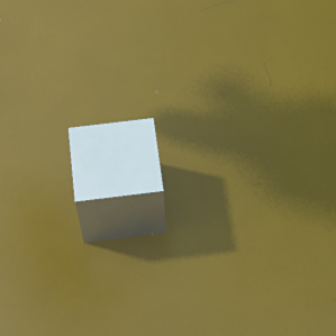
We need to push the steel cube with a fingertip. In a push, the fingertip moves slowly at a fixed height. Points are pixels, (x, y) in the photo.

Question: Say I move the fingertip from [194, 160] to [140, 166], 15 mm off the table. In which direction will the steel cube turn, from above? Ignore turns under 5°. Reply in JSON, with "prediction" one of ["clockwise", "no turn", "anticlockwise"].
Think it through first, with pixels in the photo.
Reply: In the photo, it goes mostly left.
The center of mass is at [118, 181]. Projected to the push's height, it's at [118, 187].
The push's line passes above the center of mass.
Pushing left, above the center of mass, turns it counterclockwise.
Answer: {"prediction": "anticlockwise"}
